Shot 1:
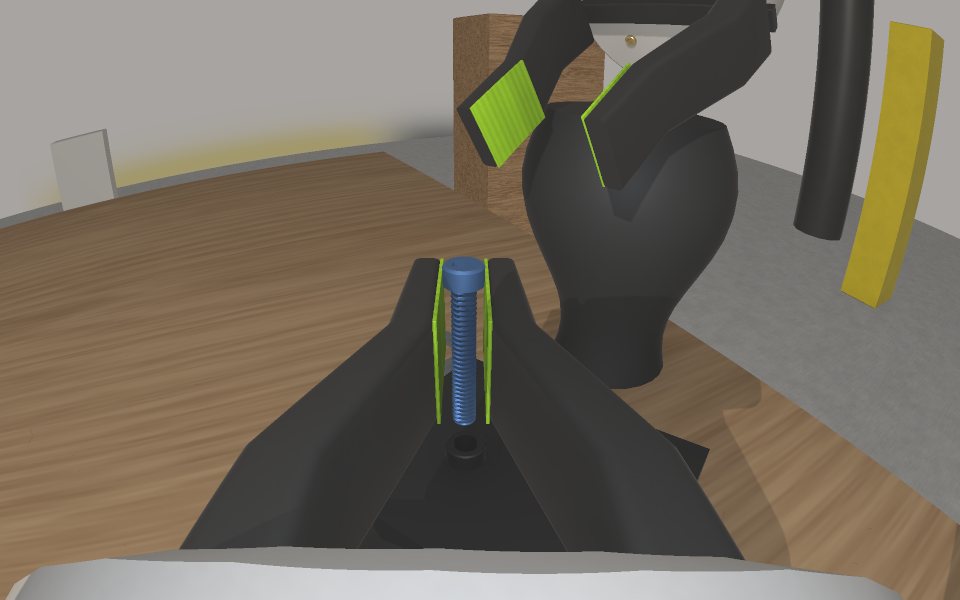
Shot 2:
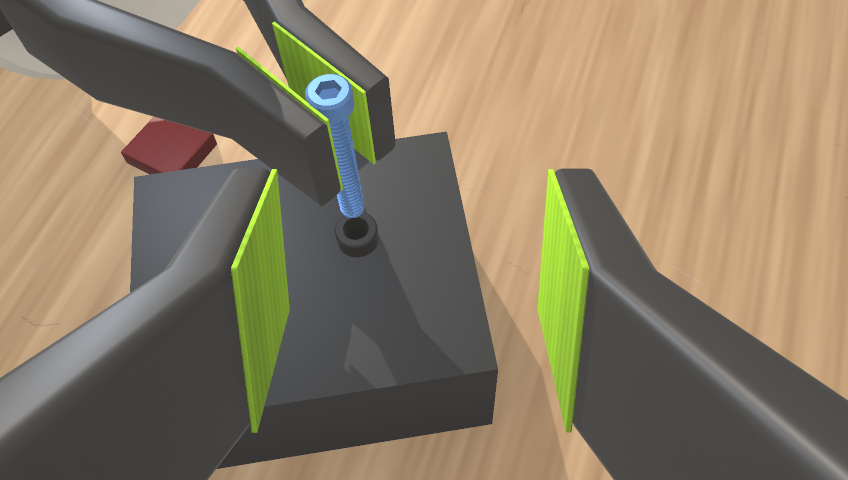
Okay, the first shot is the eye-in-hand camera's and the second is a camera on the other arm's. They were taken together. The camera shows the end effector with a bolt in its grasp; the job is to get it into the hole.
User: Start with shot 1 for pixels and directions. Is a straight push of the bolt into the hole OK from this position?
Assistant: Yes. It's lined up and straight, so push it straight in.
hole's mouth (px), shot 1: (465,443)
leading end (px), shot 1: (464,418)
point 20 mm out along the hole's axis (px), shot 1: (465,383)
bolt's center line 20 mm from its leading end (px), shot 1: (464,353)
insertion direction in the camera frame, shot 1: [0.00, 0.88, 0.47]
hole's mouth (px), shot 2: (355,228)
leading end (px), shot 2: (352,208)
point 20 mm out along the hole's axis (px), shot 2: (346,182)
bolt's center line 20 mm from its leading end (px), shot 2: (342,159)
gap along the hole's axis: 8.8 mm
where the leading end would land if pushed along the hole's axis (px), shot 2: (356,227)
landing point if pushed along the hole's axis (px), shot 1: (464,443)
